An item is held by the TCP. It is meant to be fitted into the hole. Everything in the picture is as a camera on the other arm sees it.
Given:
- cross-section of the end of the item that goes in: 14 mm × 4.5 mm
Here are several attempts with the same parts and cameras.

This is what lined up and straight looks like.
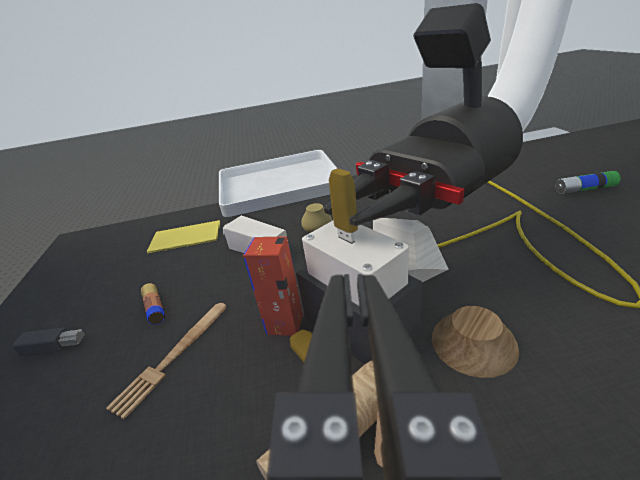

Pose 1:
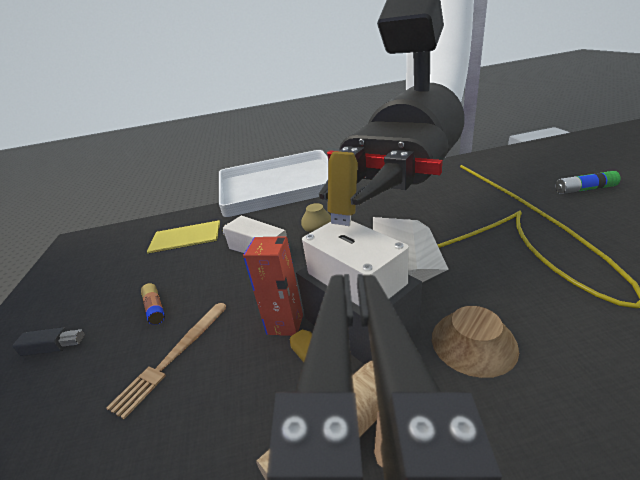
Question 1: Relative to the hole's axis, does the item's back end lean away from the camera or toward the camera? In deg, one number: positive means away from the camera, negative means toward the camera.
7

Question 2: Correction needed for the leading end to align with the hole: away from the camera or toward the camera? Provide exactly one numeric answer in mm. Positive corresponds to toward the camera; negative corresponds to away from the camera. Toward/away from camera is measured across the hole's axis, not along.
6

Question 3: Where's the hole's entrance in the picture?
(347, 238)

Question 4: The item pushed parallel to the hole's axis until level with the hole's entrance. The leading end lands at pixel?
(342, 235)

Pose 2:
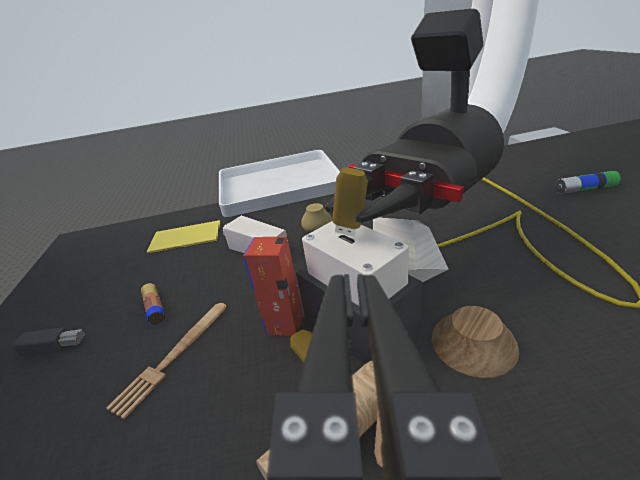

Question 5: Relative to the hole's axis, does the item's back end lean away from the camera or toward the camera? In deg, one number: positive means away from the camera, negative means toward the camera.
-11

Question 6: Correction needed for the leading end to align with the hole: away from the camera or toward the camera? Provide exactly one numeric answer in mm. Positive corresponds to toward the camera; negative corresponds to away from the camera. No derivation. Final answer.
-1

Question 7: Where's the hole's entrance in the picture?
(347, 238)

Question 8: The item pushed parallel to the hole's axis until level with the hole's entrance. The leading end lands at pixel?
(346, 240)

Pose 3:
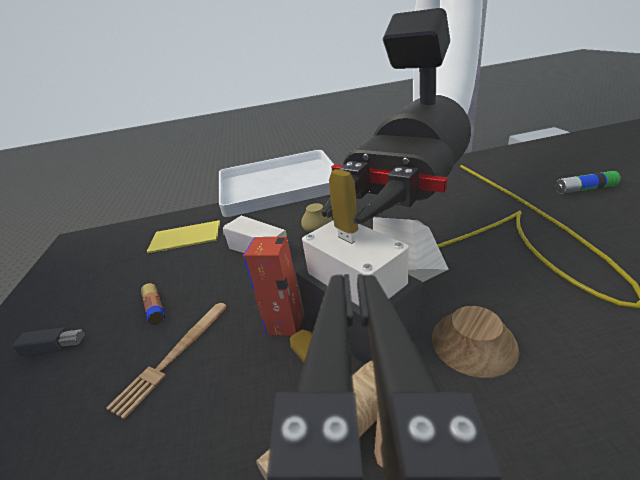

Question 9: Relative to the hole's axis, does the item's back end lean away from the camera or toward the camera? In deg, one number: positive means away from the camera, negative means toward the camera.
0

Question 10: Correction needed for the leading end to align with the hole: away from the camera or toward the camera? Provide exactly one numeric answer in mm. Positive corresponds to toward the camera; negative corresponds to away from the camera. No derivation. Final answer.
0

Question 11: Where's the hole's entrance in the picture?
(347, 238)

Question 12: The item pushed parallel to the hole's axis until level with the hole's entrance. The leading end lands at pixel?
(347, 238)

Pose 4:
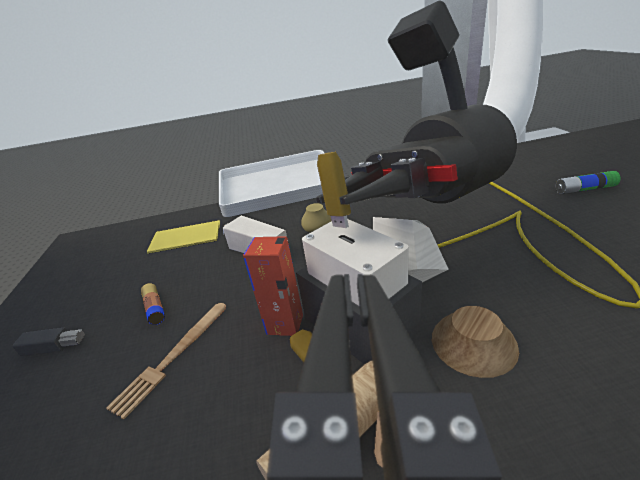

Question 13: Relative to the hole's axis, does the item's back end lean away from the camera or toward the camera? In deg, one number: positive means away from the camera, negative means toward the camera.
15

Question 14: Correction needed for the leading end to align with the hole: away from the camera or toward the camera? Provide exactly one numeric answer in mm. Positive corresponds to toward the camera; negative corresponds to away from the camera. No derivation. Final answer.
-2

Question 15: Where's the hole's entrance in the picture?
(347, 238)

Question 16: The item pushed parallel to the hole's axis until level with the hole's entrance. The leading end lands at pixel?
(343, 241)

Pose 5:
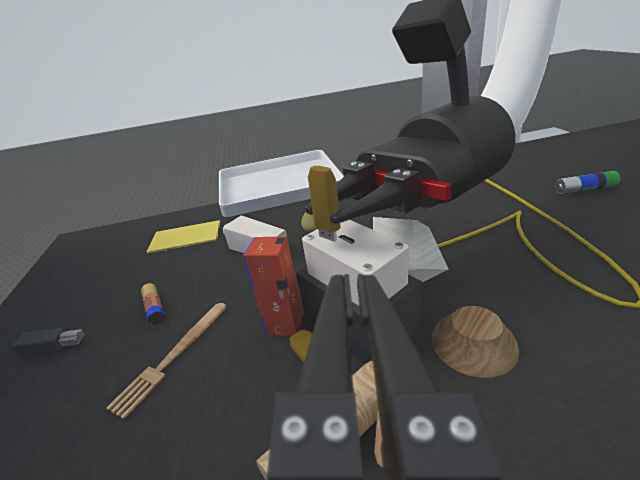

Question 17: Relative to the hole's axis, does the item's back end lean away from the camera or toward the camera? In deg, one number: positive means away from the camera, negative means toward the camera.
0

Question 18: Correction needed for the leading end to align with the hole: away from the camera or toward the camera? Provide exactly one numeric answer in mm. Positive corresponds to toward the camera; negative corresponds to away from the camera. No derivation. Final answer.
-9

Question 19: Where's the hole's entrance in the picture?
(347, 238)

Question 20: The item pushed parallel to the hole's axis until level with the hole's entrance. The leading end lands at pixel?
(330, 247)

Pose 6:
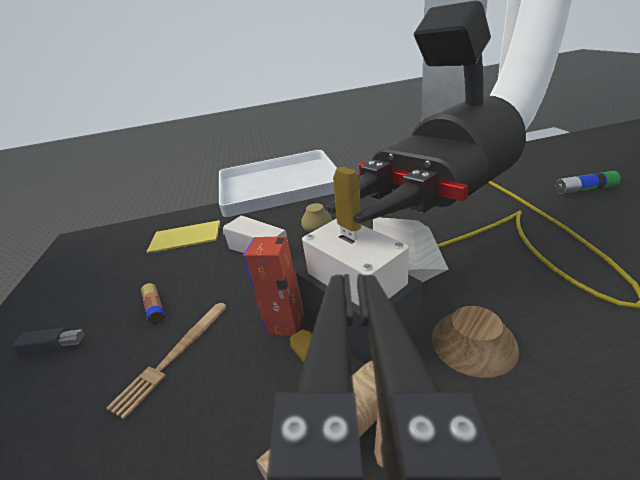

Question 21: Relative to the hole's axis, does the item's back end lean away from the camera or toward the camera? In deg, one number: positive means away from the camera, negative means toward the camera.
-2

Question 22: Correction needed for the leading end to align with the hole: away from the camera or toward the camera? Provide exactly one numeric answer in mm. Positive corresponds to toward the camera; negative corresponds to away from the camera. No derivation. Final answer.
1

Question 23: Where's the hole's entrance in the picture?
(347, 238)

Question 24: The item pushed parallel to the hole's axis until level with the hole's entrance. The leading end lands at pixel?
(349, 237)

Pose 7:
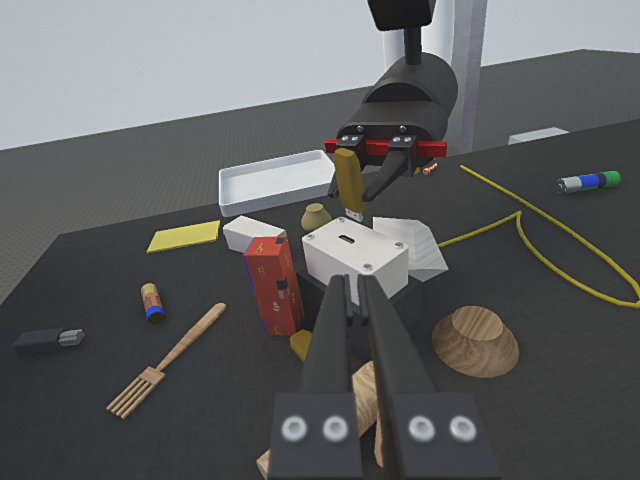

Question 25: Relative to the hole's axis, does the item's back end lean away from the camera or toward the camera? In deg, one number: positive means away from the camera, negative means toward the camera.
-7

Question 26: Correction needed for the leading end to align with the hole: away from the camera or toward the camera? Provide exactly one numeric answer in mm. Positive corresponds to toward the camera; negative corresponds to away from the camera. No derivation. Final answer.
6

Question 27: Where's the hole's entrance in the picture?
(347, 238)

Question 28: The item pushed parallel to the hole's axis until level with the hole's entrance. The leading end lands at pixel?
(356, 233)
